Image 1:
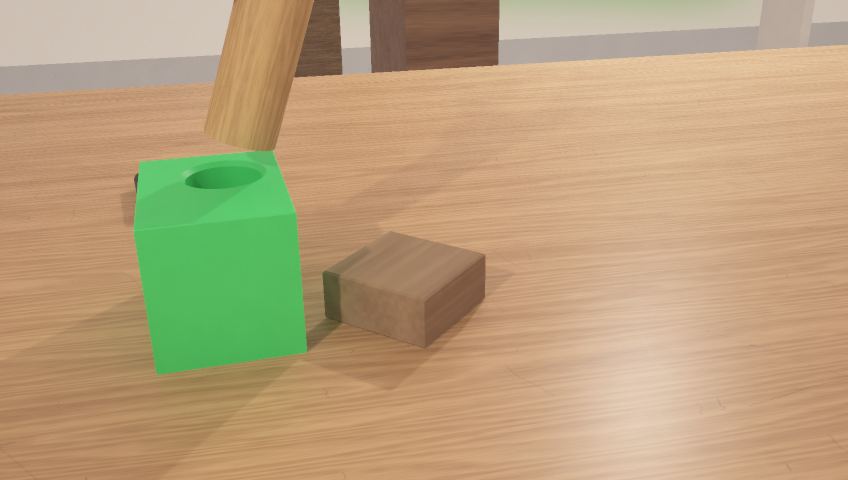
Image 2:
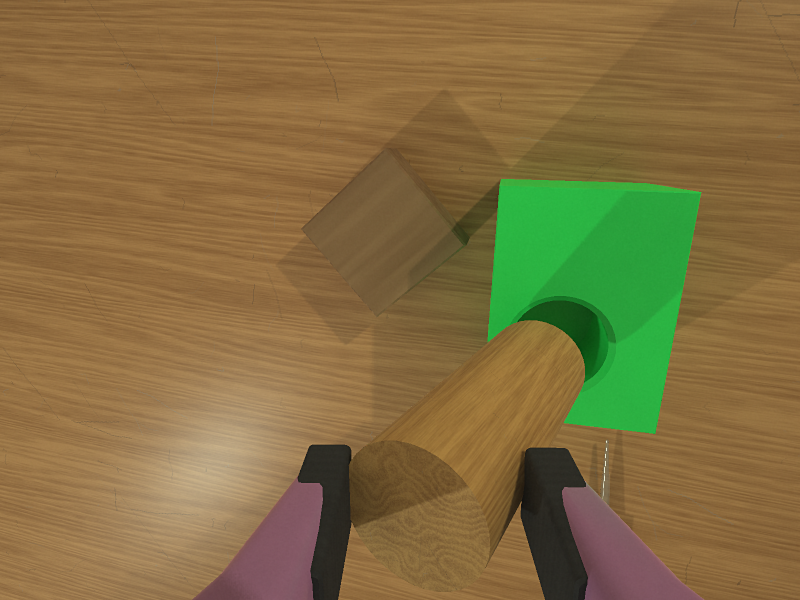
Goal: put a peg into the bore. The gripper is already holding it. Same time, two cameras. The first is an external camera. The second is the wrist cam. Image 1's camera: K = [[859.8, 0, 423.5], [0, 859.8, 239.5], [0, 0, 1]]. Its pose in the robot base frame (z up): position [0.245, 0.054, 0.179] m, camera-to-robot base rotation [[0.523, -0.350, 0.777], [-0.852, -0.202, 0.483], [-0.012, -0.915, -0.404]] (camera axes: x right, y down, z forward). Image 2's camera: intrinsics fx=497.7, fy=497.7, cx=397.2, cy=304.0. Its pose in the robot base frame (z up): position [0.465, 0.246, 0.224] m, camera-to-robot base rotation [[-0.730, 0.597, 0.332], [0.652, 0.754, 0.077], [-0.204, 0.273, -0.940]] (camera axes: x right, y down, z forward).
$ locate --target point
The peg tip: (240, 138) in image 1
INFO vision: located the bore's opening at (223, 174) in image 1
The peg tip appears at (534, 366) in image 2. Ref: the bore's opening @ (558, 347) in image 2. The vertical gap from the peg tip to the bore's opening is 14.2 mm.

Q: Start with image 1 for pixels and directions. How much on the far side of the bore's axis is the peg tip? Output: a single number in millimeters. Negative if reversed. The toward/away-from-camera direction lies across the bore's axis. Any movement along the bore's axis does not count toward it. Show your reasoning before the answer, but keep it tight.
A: Image 1: tip at (240, 138), bore at (223, 174)
Image 2: tip at (534, 366), bore at (558, 347)
Let g be the gap along the axis, d the offset away from image 1's camera, and s the offset to the right in image 1
s ≈ 8.3 mm
In image 1 it looks 14.1 mm out along the axis: 0.95 g + 0.32 d = 14.1
In image 2 it looks 4.0 mm out along the axis: 0.36 g + 0.86 d - 0.36 s = 4.0
Solving: g = 14.1 mm, d = 2.2 mm
Answer: 2.2
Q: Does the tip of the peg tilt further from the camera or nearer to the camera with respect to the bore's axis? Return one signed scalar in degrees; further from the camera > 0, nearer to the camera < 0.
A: -1
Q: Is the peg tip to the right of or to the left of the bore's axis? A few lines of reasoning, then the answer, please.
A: Tip at (240, 138), bore at (223, 174)
Gap along the axis ≈ 14.2 mm
Pushed straight in, it lands at (243, 170)
Its miss has a component of 20.2 px to the right
Scale that way ≈ 2.44 px/mm
Offset = 20.2 / 2.44 = 8.3 mm
Answer: Right
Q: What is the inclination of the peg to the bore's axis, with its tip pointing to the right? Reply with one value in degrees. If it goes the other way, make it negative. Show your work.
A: Tip at (240, 138)
50 mm back along its center line: (269, 19)
If it were straight, that would be at (227, 15)
The difference has a component of 41.6 px to the right
At about 2.58 px/mm, that's 41.6 / 2.58 = 16.1 mm
Its back end leans asin(16.1 / 50) = 19° that way, so its tip points to the left
Answer: -19
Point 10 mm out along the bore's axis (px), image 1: (220, 151)
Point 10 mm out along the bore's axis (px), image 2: (562, 359)
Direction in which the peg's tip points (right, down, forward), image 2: [0.51, -0.24, 0.83]
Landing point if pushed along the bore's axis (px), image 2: (532, 350)
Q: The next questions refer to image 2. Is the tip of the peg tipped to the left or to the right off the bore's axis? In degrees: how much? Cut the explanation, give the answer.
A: 18° right
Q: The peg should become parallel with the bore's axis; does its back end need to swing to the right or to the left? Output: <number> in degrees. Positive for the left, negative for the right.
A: -18
